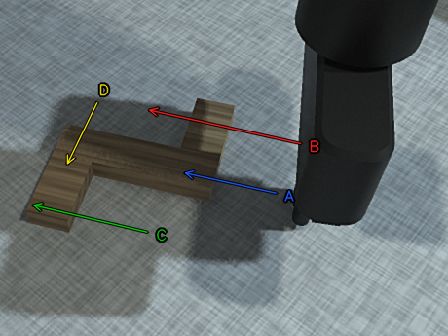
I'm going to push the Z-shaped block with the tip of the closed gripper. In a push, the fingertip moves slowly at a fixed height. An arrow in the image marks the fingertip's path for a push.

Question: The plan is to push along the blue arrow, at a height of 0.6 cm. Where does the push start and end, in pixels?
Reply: From [276, 193] to [185, 173]

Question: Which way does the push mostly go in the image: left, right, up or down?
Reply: left

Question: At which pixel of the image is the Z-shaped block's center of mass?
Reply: [136, 161]

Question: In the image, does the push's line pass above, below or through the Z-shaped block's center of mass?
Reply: Through it

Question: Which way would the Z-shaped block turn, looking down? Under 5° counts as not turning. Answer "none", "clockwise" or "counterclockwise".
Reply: none
